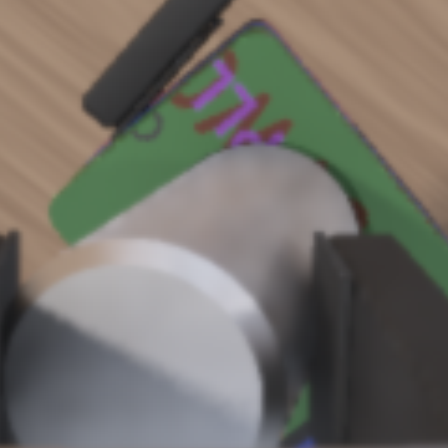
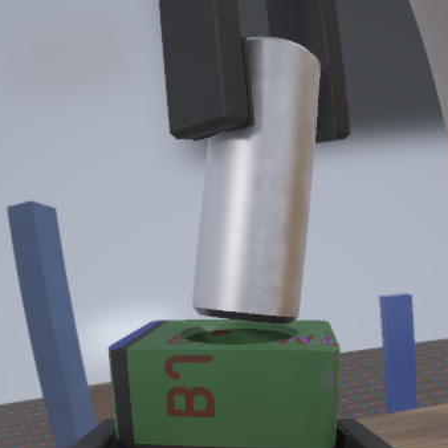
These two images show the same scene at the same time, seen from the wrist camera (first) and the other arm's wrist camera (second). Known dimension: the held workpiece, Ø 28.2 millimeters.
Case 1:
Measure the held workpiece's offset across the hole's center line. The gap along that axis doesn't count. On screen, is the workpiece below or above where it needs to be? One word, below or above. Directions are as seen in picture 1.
above
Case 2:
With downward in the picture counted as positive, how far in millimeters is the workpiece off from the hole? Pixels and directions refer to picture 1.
-2.1 mm
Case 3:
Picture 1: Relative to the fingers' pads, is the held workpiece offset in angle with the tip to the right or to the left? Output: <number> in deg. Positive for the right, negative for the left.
14
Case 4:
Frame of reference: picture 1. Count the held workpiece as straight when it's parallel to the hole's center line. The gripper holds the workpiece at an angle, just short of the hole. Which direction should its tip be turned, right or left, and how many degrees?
Left, 9 degrees
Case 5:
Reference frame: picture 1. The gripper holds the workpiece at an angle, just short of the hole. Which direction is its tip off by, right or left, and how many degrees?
Right, 9 degrees
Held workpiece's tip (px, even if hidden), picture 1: x=261, y=240
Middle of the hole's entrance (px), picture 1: x=262, y=249
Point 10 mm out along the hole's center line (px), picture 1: x=262, y=263
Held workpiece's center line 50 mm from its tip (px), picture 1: x=187, y=327
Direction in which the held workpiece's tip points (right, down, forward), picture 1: [0.21, -0.12, 0.97]
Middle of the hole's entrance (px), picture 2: x=239, y=332
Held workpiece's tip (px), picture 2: x=244, y=318
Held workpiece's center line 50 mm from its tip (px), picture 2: x=262, y=136
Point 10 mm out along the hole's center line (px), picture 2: x=238, y=295
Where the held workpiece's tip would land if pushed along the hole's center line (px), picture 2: x=244, y=332
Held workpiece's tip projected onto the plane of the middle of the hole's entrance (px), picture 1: x=261, y=235
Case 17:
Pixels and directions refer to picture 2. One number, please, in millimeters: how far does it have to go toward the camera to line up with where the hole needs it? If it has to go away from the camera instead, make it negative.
-1.4 mm
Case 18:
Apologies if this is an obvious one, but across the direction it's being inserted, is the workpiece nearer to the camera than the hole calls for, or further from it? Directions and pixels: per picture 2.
nearer
